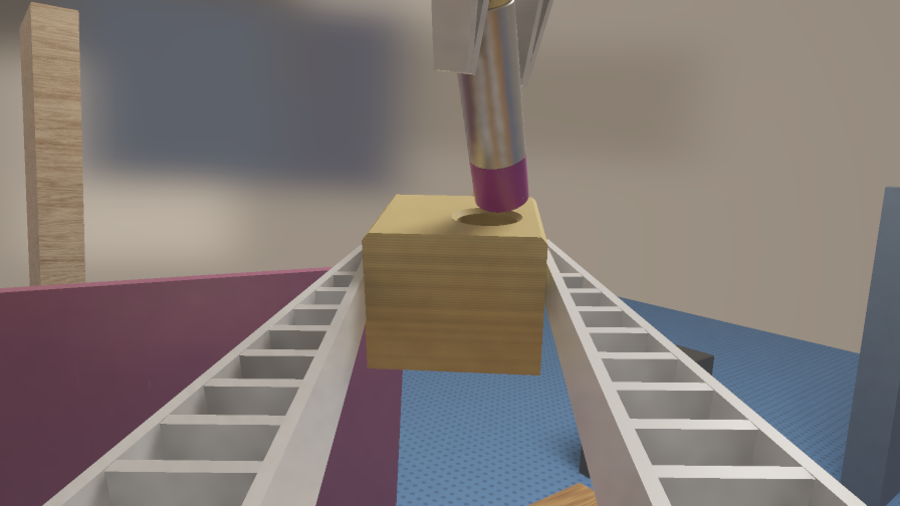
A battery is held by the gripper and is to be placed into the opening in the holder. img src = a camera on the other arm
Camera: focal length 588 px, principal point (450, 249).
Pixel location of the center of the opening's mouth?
(487, 216)

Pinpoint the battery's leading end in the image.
(501, 198)

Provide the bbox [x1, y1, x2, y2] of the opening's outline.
[456, 208, 517, 224]

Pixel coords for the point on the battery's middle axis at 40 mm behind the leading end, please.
(485, 47)

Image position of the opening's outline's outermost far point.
(487, 208)

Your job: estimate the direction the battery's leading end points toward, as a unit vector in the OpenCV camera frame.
[0.14, 0.79, 0.60]

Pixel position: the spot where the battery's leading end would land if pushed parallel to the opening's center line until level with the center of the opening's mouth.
(501, 212)

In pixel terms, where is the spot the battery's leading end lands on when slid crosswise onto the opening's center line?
(487, 201)

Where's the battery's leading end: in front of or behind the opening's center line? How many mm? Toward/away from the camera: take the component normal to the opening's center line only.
Behind, 4.0 mm

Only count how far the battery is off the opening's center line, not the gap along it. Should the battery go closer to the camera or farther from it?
Closer

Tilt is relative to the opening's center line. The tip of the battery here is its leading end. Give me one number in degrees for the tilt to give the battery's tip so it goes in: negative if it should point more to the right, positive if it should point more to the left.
+7°

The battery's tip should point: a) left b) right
a

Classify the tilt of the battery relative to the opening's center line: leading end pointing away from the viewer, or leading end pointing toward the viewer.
Away

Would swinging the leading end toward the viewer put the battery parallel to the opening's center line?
Yes
